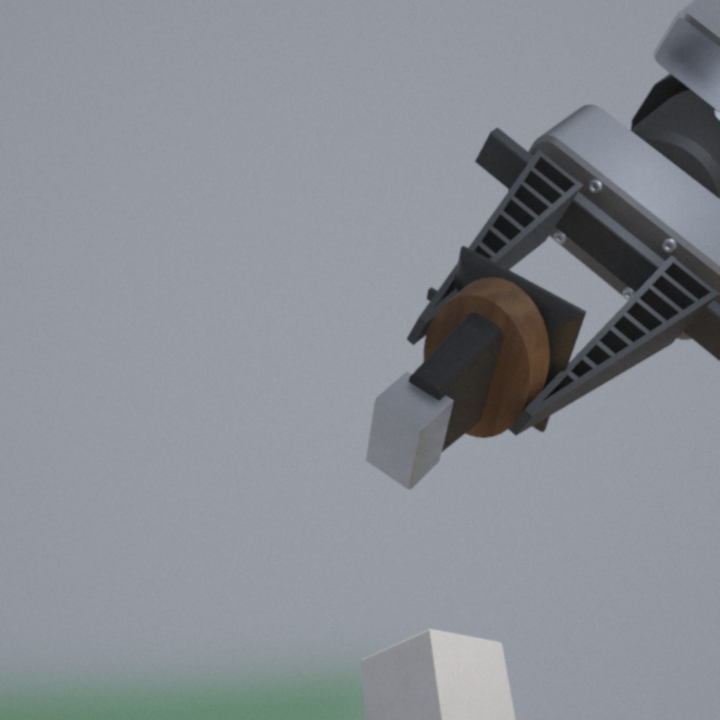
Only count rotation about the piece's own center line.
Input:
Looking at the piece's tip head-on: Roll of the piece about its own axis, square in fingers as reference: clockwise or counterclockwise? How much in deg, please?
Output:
Counterclockwise, 15.0°

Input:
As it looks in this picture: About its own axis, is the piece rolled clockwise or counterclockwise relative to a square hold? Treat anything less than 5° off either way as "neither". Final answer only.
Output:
Counterclockwise

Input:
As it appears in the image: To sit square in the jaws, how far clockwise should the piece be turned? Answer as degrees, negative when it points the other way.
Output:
15.0

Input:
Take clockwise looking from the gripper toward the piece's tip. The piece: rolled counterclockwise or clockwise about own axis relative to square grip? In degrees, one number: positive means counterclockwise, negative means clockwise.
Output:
-15.0
